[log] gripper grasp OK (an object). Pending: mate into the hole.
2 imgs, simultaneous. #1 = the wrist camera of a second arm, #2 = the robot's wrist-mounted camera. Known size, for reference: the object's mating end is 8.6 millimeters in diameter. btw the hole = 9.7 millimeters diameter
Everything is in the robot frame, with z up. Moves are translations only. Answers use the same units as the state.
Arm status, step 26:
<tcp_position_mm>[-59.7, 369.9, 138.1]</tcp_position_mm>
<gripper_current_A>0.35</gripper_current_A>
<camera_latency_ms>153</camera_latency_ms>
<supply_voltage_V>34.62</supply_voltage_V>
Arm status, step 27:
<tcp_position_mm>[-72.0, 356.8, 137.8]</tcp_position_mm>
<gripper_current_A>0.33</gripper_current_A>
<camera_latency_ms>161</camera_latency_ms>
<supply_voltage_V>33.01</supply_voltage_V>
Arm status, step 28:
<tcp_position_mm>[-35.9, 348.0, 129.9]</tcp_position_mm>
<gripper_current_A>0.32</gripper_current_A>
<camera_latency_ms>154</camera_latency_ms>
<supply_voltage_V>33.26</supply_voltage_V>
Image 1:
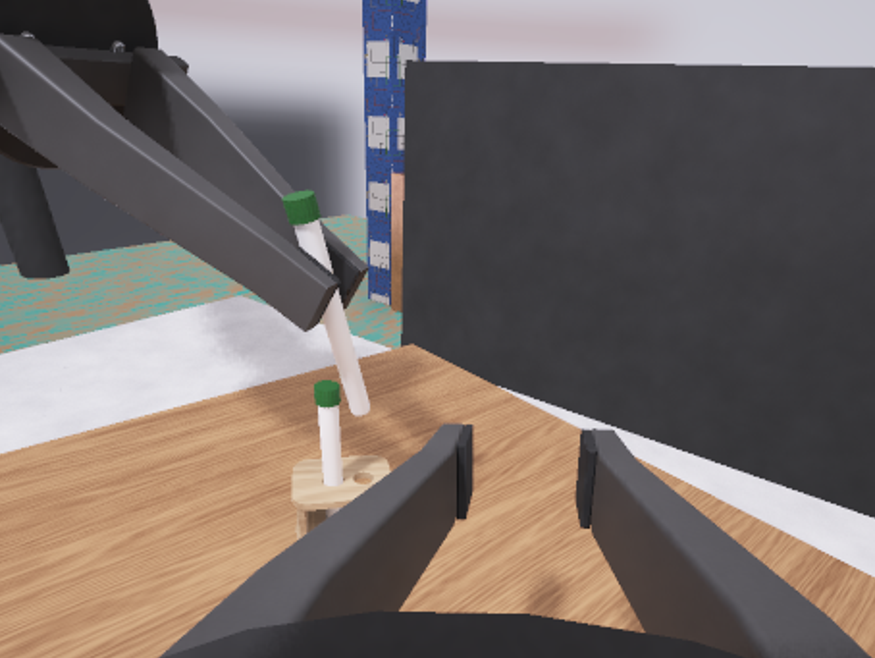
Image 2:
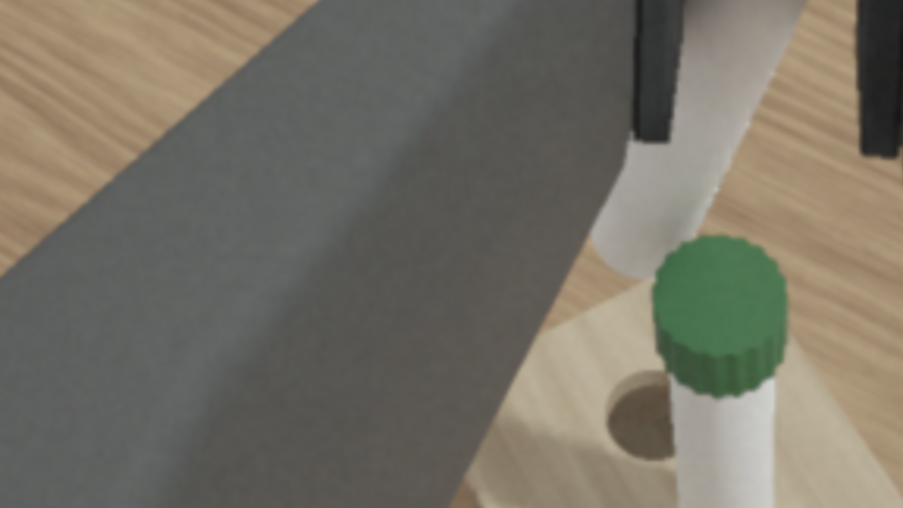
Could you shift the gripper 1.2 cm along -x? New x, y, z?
[-47.9, 348.0, 129.9]
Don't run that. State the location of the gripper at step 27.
[-72.0, 356.8, 137.8]
